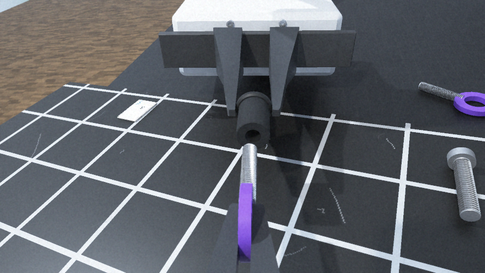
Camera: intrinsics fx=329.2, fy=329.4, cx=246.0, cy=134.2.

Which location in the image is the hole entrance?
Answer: (252, 136)
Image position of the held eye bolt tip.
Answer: (249, 149)
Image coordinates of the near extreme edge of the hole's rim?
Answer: (253, 129)
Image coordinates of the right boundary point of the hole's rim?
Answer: (260, 136)
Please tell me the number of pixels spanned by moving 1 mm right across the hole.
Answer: 2.3
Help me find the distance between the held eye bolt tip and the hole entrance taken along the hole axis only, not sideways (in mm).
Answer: 10 mm
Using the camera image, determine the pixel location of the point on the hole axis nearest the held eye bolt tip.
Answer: (252, 150)
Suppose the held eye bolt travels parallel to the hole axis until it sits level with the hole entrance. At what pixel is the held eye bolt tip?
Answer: (250, 134)
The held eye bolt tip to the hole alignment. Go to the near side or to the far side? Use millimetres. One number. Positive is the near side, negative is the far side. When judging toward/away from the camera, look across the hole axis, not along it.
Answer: -1
